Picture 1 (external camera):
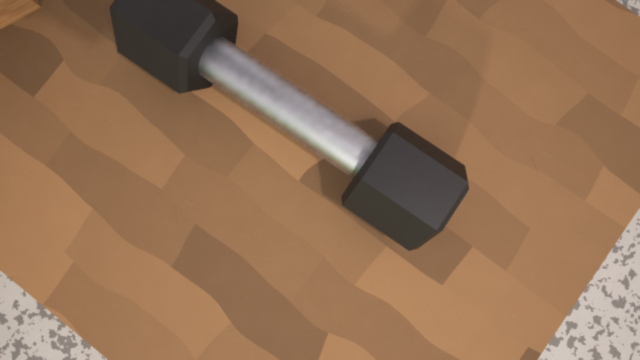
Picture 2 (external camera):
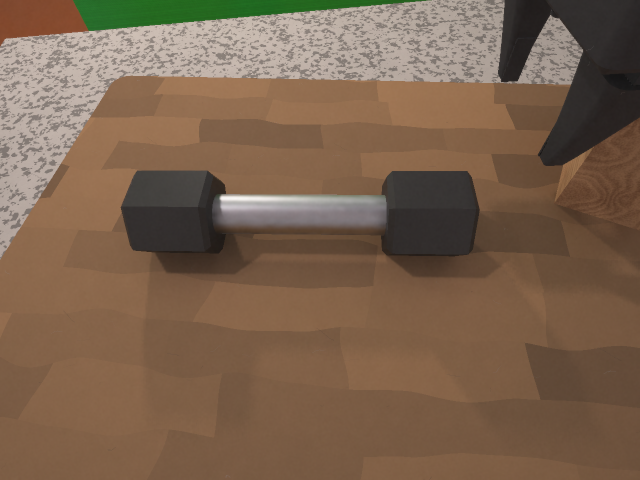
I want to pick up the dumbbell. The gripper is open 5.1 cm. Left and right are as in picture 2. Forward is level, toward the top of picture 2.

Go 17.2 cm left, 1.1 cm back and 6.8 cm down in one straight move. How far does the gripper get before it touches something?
About 16.4 cm
